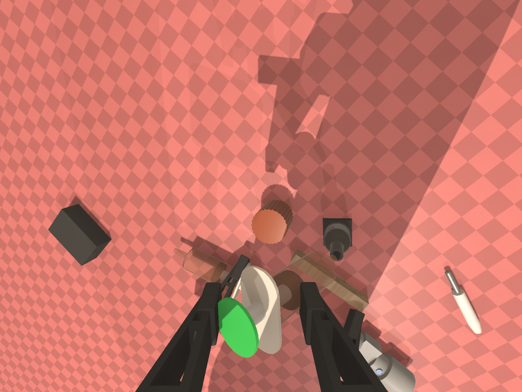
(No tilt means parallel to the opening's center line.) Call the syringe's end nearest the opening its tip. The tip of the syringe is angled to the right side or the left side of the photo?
It is angled to the right side.

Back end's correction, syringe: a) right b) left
a

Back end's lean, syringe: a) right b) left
b

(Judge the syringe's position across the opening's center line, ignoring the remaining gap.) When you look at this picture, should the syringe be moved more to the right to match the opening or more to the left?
right

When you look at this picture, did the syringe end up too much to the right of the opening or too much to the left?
left
